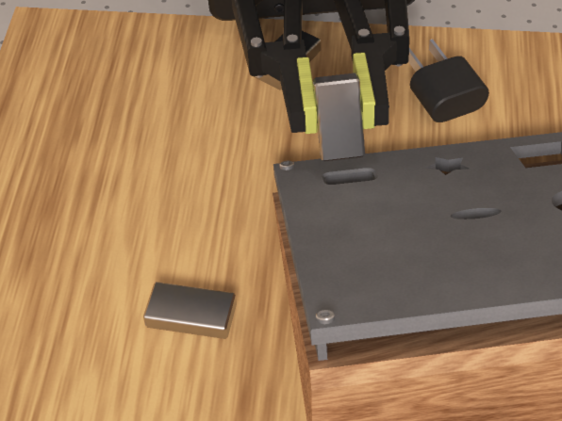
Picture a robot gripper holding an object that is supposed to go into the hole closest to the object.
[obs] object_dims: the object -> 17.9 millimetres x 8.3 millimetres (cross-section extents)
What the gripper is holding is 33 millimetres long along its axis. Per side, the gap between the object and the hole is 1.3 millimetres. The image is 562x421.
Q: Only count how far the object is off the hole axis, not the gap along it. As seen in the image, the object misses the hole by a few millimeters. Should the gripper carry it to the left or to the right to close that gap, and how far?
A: To the right, 2.4 mm

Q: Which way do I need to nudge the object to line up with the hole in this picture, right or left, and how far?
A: Right, 2.4 mm

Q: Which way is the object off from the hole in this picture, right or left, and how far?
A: Left, 2.4 mm

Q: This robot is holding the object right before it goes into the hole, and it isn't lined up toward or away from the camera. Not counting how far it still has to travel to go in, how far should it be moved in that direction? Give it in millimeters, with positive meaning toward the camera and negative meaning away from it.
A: -3.4 mm

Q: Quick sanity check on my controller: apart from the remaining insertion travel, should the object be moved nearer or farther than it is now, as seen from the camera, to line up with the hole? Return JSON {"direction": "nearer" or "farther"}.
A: {"direction": "farther"}
